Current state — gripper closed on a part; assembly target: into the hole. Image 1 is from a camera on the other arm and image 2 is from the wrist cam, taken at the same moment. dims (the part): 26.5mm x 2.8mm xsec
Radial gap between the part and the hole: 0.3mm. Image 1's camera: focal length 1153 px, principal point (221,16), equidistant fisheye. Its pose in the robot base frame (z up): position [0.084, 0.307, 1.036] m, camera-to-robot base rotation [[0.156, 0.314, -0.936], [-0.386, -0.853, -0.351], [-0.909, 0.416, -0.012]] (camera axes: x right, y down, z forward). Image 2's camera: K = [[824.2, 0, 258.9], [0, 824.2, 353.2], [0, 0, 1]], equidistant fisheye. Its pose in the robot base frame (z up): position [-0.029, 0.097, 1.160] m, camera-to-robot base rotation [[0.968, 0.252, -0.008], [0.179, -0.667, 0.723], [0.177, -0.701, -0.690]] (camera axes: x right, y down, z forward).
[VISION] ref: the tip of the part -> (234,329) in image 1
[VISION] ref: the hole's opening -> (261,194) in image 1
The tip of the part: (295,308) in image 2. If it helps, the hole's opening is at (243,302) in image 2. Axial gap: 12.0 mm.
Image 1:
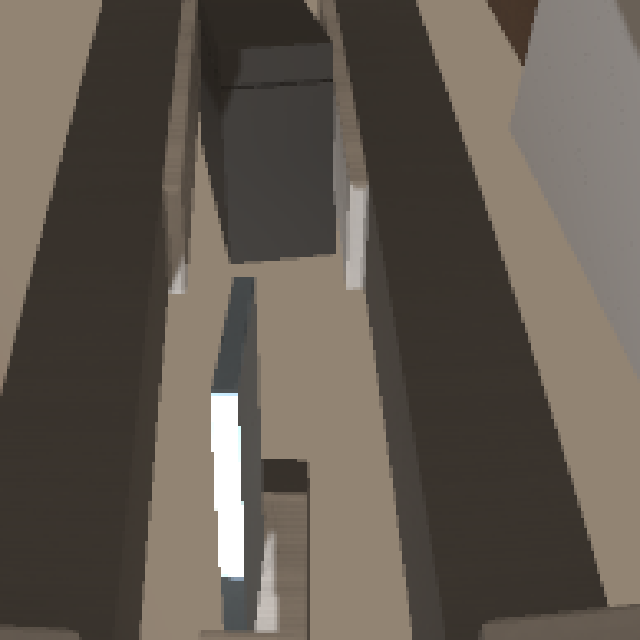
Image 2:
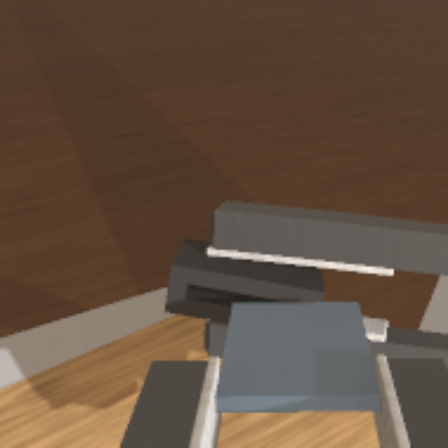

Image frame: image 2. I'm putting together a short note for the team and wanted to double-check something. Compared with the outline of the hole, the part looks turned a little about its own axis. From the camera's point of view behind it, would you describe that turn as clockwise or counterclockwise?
Counterclockwise
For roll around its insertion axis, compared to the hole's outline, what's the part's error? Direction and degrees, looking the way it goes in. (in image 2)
Counterclockwise 11°
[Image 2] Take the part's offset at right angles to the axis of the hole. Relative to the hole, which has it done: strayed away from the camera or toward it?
toward
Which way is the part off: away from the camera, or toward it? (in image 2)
toward
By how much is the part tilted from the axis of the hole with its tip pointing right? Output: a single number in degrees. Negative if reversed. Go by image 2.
0
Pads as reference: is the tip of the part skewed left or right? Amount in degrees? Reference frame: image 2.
0°
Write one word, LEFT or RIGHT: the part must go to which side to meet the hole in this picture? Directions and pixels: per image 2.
LEFT
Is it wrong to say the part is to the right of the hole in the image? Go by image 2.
No
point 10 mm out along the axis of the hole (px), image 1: (264,268)
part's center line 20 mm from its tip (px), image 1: (240,466)
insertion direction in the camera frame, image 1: [-0.05, -0.97, -0.26]
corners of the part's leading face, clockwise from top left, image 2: (232,302), (358,301), (358,314), (233,315)
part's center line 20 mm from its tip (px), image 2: (296,343)
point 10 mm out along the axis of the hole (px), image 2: (241,317)
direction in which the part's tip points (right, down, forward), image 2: [0.03, -0.38, 0.92]
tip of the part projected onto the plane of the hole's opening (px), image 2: (295,290)
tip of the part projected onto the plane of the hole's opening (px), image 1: (230,236)
